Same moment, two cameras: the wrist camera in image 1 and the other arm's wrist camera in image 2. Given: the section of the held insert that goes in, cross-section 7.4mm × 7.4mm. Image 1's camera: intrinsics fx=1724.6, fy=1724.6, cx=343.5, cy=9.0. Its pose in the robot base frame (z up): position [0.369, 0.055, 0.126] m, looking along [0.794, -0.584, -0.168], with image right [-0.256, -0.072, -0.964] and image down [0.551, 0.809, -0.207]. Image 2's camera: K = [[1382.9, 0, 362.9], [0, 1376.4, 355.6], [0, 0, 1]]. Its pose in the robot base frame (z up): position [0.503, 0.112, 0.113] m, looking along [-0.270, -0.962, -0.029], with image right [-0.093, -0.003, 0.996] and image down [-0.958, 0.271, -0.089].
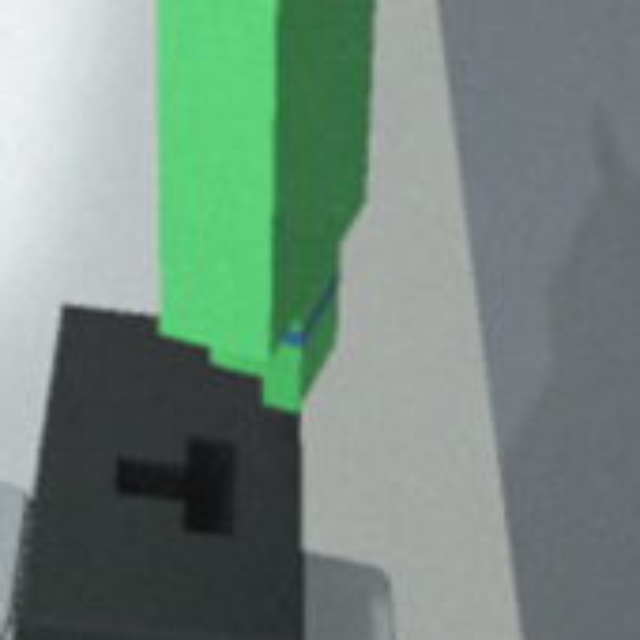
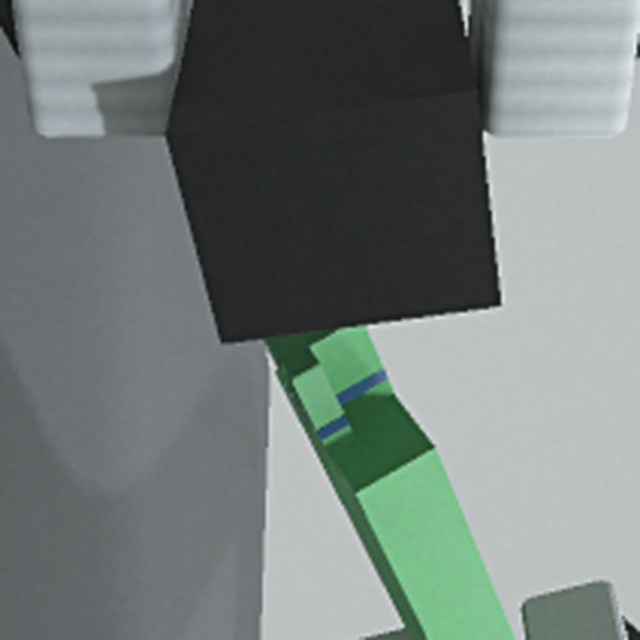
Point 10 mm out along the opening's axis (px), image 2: (374, 342)
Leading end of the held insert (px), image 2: (315, 333)
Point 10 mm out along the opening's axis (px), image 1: (198, 381)
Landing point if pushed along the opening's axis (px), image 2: (292, 226)
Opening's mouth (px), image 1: (176, 481)
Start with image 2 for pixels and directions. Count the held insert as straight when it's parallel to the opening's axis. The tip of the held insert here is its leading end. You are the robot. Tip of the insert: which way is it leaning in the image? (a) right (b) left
b
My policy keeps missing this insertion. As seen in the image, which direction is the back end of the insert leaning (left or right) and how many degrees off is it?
Right, 10 degrees
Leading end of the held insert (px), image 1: (267, 366)
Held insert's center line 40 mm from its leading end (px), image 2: (452, 625)
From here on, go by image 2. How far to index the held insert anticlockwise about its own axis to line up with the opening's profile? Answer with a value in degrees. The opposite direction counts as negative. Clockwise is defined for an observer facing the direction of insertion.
22
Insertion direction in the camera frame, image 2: [-0.15, -0.79, -0.59]
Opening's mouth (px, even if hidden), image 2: (354, 233)
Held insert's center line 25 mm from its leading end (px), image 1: (273, 46)
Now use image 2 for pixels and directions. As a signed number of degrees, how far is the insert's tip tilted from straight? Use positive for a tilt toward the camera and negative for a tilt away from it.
+4°
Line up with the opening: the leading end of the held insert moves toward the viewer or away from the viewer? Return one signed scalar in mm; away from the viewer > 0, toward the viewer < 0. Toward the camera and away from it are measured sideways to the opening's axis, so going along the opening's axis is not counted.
-2.7
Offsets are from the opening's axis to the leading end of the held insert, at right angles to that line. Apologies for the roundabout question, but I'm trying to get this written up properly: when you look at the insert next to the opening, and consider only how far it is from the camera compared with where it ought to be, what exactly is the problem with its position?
It's too far from the camera
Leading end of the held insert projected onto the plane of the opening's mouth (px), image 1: (242, 464)
